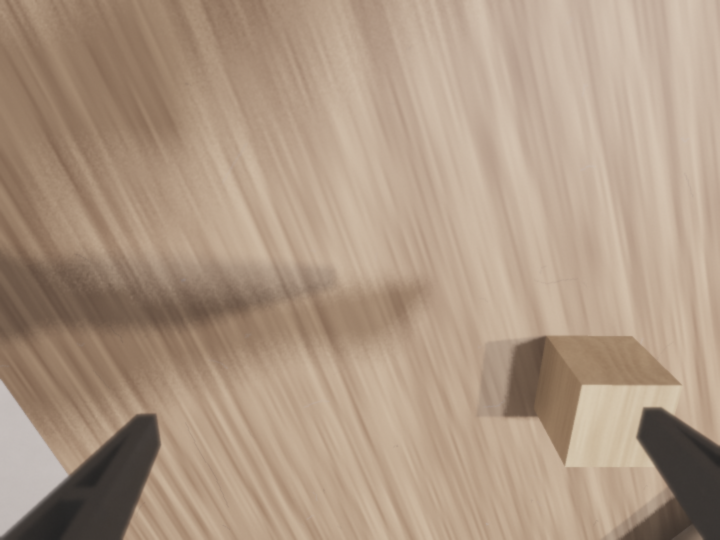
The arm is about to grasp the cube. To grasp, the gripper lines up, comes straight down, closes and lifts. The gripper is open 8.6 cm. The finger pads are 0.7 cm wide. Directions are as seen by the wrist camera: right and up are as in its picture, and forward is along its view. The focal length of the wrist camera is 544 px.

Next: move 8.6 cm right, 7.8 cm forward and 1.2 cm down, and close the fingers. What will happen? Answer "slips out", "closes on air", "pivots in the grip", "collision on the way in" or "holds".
holds

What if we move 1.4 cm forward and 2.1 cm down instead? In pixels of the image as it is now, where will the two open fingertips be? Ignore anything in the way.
(184, 511) and (605, 503)

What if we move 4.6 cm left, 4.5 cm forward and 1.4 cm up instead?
(45, 325) and (376, 322)
